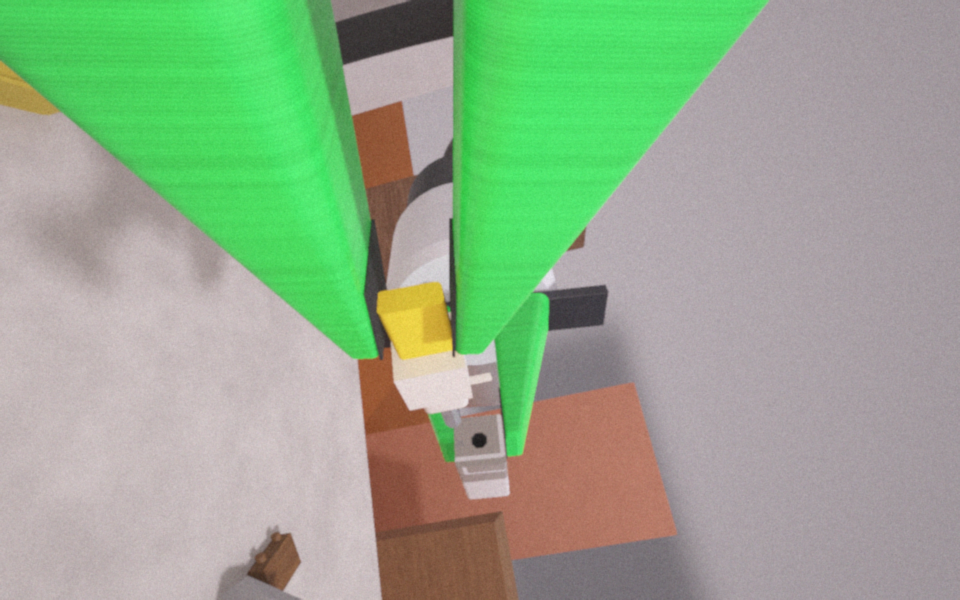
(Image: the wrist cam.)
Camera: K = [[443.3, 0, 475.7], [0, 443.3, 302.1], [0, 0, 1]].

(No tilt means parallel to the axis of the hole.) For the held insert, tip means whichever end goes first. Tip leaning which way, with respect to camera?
Away from the camera.
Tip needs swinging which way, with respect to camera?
Toward the camera.
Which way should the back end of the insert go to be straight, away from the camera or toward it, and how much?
Away from the camera, 2.1 degrees.
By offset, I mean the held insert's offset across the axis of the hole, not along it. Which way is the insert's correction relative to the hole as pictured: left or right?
Right
